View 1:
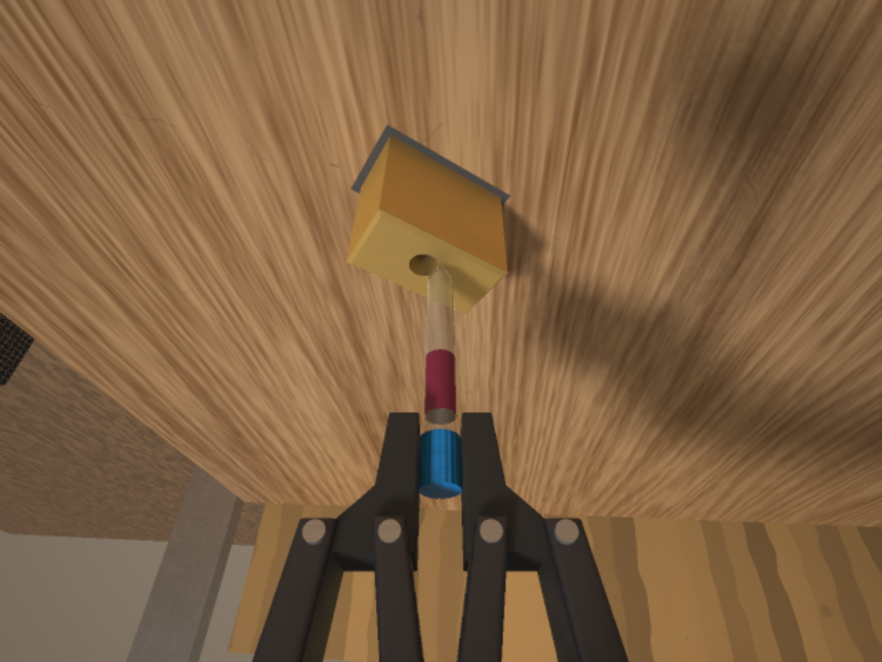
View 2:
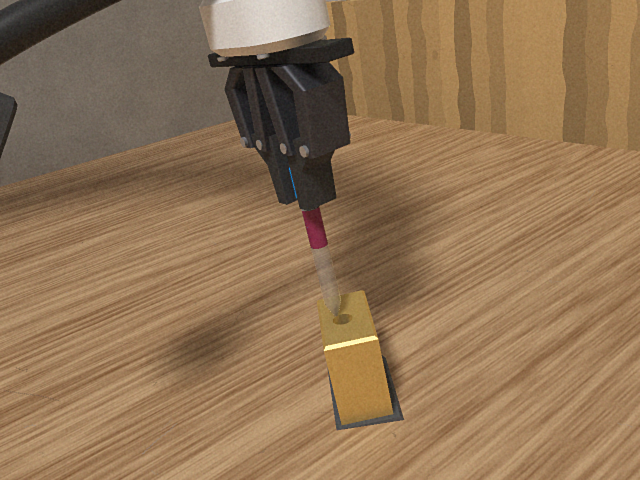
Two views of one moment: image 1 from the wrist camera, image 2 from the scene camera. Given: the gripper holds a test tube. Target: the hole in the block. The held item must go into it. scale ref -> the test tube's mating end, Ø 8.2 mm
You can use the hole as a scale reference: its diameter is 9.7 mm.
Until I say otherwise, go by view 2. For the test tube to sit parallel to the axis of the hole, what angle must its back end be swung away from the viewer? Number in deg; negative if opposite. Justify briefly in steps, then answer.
If it were straight, the test tube would be seen about 61° from end-on
It's seen about 62° from end-on
Its back end leans 62 - 61 = 1° away from the viewer, so its tip points toward the viewer
=> -1

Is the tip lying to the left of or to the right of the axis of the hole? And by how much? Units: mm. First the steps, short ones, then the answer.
Tip at (336, 315), hole at (342, 319)
Gap along the axis ≈ 0.2 mm
Pushed straight in, it lands at (336, 315)
Its miss has a component of 5.6 px to the left
Scale that way ≈ 2.08 px/mm
Offset = 5.6 / 2.08 = 2.7 mm
=> left, 2.7 mm

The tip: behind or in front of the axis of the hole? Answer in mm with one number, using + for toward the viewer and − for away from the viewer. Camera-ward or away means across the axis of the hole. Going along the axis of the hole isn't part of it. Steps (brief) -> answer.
View 2: tip at (336, 315), hole at (342, 319)
View 1: tip at (440, 266), hole at (423, 265)
Let g be the gap along the axis, d the offset away from view 2's camera, and s the offset to the right in view 2
s ≈ -2.7 mm
In view 2 it looks 2.5 mm out along the axis: 0.87 g + 0.5 d = 2.5
In view 1 it looks 5.5 mm across the axis (right is positive): 0.89 d - 0.45 s = 5.5
Solving: g = 0.1 mm, d = 4.8 mm
=> -4.8
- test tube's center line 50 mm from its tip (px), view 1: (440, 395)
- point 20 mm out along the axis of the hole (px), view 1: (420, 310)
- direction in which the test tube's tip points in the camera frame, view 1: [0.00, -0.79, 0.62]
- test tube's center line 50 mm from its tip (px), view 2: (313, 220)
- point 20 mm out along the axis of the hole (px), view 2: (334, 282)
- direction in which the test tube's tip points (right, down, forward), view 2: [0.22, 0.90, 0.37]
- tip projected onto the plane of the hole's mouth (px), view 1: (440, 266)
